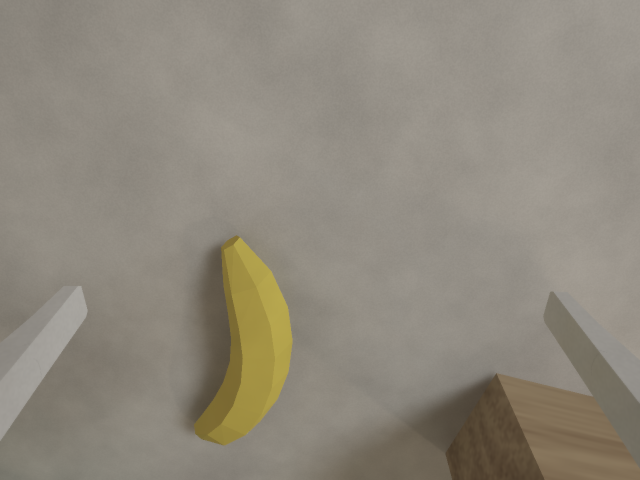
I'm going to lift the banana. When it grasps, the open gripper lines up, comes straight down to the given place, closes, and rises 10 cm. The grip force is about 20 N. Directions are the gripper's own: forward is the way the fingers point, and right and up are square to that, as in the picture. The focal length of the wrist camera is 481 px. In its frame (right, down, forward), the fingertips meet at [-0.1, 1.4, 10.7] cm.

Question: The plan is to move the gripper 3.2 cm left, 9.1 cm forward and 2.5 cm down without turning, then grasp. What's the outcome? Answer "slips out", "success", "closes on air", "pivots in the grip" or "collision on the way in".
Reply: closes on air
